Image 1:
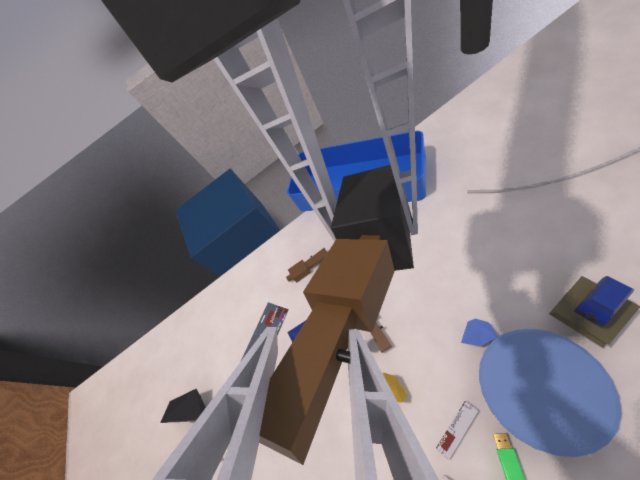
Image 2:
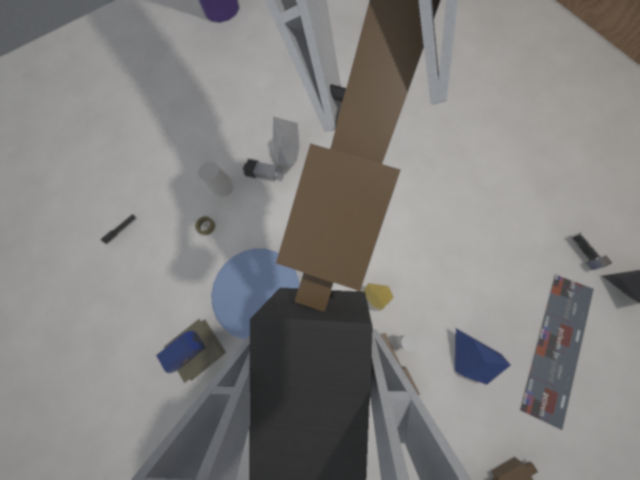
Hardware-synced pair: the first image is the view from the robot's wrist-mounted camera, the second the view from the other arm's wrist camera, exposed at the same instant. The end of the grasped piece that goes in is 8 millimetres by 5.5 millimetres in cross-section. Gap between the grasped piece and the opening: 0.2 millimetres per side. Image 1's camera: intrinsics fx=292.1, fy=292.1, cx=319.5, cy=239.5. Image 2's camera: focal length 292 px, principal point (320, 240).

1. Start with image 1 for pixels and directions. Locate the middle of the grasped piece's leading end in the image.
(372, 240)

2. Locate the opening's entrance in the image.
(378, 262)

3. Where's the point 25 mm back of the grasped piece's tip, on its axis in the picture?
(350, 284)

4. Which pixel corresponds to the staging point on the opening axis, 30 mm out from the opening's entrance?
(376, 318)

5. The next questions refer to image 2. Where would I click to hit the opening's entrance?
(318, 294)

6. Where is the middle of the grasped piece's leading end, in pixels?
(311, 303)

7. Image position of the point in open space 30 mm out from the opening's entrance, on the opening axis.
(321, 195)

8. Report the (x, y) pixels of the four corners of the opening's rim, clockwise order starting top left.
(306, 291), (333, 292), (332, 298), (303, 296)

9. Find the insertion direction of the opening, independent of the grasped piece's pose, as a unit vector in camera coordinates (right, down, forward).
[-0.02, 1.00, 0.09]

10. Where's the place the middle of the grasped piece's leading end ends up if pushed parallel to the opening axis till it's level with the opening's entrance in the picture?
(310, 308)

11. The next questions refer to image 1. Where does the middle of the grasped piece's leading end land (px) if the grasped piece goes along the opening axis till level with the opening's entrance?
(372, 238)

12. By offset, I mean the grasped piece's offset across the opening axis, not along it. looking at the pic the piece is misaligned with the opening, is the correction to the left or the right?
to the right

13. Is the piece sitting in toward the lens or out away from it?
in

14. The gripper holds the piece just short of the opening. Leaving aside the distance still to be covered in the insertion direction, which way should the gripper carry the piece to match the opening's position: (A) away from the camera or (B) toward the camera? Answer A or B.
A

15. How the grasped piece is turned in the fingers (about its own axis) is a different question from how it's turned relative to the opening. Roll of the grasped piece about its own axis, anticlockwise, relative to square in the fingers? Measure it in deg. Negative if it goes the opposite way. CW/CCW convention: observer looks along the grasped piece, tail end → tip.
20

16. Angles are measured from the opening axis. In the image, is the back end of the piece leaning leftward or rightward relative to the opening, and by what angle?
Leftward, 16°

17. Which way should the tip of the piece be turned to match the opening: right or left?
Left

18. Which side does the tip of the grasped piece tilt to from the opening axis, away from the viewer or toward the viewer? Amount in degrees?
3° toward

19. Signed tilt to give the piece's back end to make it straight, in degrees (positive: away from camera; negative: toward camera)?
-3°

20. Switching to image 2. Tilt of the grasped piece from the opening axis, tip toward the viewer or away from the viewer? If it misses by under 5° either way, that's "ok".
ok

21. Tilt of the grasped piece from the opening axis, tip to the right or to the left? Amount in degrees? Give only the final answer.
15° left

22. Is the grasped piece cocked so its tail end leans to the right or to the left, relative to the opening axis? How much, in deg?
15° right

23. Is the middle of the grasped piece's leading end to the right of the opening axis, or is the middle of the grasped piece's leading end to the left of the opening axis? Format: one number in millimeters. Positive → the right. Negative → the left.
-2.2
